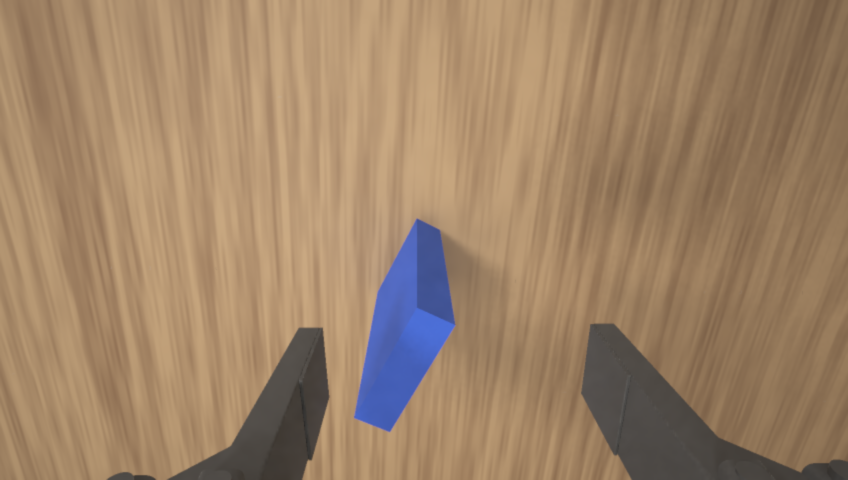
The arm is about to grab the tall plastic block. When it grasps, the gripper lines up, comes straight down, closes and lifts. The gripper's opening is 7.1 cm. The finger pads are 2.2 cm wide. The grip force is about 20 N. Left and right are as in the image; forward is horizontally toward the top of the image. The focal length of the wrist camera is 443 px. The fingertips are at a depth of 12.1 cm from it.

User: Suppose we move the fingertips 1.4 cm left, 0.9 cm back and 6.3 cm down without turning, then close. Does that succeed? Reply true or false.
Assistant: true

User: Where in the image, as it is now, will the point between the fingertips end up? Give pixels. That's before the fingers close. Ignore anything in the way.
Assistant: (409, 290)

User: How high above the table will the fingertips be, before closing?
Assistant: 6.0 cm

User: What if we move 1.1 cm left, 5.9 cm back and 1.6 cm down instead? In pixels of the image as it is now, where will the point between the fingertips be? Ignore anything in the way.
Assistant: (416, 477)

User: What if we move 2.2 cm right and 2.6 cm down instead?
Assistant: (517, 314)

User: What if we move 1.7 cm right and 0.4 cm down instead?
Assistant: (513, 352)

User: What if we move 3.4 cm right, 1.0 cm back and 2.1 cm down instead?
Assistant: (553, 347)

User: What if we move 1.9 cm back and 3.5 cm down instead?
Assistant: (446, 349)

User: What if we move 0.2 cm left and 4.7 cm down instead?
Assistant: (439, 287)

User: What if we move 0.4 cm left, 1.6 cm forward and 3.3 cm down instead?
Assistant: (437, 260)

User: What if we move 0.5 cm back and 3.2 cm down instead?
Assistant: (448, 319)
